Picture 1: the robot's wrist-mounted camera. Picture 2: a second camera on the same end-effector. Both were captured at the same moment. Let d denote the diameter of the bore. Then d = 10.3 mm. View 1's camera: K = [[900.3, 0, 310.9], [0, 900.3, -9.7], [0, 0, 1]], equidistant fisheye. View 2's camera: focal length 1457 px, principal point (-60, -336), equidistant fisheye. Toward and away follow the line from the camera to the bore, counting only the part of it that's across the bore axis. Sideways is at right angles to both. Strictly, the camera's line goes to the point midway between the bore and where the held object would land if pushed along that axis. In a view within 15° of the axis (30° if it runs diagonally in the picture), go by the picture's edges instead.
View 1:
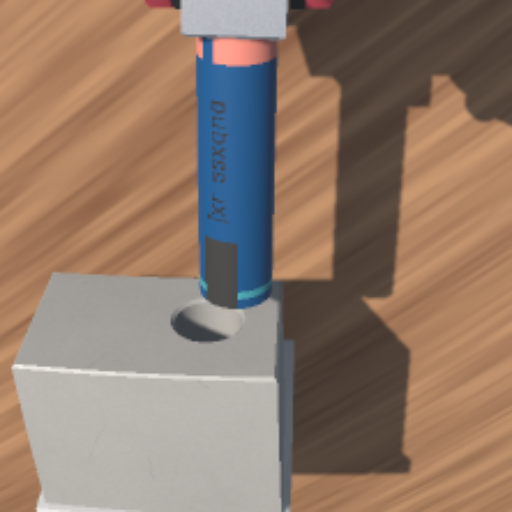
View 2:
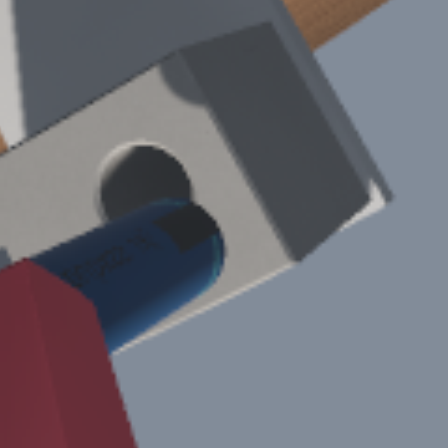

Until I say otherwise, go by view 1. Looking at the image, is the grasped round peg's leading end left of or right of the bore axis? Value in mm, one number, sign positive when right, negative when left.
4.4

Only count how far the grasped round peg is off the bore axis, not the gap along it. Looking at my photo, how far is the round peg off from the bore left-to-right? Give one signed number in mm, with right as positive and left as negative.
+4.4 mm

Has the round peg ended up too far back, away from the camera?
No

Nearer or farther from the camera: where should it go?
farther

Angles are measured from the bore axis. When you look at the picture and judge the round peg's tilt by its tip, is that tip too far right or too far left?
The tip is too far left.

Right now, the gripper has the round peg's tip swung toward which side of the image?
Left
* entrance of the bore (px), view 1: (207, 319)
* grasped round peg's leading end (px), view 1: (236, 288)
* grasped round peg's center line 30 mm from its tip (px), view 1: (236, 90)
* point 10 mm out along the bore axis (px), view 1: (204, 265)
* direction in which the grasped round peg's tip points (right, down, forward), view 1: [-0.04, 0.96, 0.27]
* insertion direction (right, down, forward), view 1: [0.00, 0.96, 0.29]
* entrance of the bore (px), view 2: (143, 194)
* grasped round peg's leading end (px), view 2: (174, 249)
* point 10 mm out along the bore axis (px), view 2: (102, 214)
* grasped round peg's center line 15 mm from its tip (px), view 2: (112, 284)
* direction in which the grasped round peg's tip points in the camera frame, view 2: [0.49, 0.16, 0.85]
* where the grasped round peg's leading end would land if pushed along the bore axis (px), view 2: (213, 225)
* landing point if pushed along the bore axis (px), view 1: (239, 345)

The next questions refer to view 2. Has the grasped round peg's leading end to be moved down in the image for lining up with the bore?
no

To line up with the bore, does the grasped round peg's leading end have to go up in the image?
yes
